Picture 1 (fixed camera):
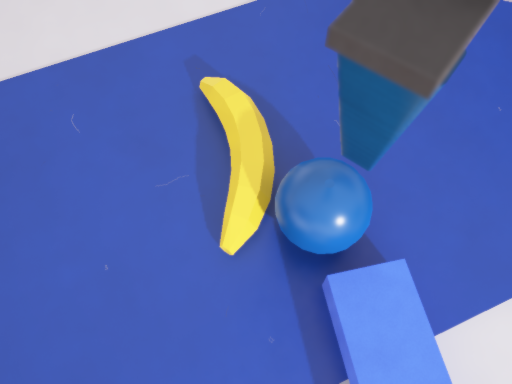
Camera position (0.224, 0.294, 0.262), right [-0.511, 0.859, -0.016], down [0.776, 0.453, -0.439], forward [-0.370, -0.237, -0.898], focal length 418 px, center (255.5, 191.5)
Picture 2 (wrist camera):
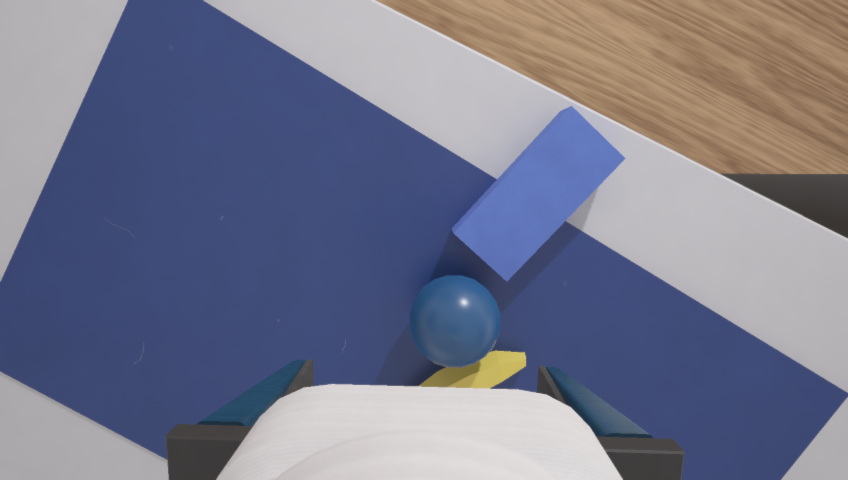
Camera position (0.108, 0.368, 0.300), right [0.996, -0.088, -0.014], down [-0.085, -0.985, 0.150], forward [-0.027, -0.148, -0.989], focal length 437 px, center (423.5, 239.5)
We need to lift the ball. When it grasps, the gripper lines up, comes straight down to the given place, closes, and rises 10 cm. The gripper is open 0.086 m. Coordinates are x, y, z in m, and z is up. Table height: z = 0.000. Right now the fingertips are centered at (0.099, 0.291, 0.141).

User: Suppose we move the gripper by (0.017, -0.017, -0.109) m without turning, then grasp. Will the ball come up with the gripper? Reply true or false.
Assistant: true

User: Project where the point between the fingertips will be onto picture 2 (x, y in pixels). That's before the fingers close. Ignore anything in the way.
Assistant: (456, 320)

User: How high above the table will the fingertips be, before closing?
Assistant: 0.032 m

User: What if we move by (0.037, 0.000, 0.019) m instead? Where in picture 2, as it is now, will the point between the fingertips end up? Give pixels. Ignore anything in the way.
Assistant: (532, 392)

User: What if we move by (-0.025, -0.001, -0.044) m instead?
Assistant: (374, 340)

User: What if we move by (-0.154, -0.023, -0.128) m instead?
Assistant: (208, 339)
